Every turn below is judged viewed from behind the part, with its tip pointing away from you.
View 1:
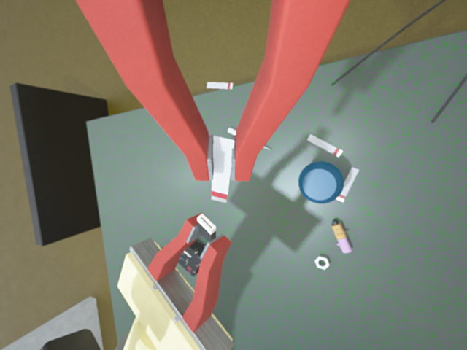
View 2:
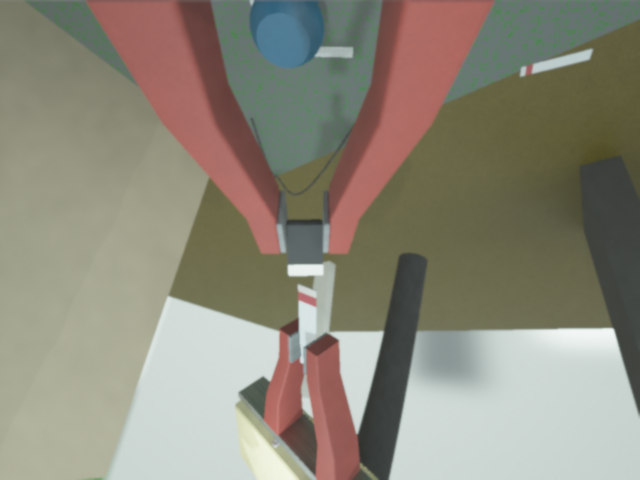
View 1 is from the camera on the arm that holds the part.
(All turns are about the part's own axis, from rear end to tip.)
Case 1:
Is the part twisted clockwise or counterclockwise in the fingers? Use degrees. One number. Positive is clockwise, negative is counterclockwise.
+14
